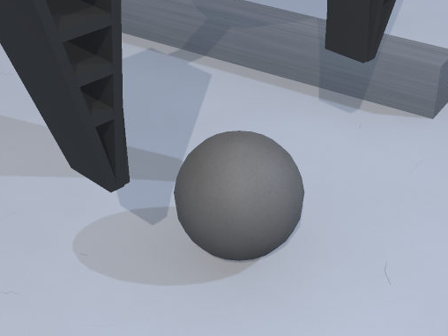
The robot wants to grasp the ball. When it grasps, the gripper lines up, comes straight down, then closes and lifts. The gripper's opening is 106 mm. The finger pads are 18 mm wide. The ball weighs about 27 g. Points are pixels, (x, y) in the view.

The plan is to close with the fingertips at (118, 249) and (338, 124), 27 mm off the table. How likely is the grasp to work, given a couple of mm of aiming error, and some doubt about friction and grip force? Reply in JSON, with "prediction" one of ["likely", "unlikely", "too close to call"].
{"prediction": "too close to call"}
